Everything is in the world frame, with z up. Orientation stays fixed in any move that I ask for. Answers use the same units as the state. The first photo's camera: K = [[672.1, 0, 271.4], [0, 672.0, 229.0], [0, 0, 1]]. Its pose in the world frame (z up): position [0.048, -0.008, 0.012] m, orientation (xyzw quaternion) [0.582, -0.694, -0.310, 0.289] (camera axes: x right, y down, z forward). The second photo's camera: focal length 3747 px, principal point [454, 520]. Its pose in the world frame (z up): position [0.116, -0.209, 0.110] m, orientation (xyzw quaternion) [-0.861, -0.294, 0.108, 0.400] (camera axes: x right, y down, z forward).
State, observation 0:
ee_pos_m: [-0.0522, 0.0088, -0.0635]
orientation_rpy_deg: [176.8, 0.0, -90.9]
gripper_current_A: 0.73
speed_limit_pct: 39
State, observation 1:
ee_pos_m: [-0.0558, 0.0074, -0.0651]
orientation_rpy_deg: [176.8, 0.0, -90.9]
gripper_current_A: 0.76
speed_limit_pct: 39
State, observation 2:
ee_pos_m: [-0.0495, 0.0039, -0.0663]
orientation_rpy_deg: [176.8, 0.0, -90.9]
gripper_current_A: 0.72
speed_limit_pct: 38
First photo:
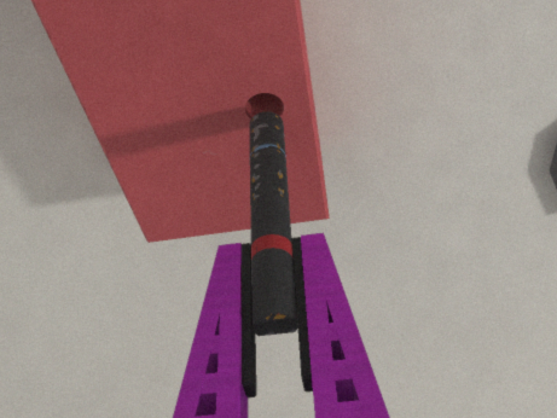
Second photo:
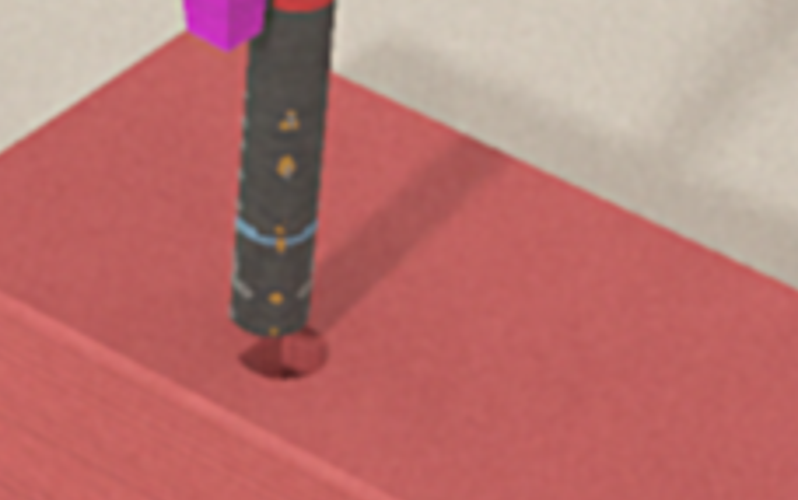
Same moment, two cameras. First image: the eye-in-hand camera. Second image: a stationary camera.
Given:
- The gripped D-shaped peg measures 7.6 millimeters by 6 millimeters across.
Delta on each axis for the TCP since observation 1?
[0.0063, -0.0035, -0.0012]

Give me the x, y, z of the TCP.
[-0.0495, 0.0039, -0.0663]
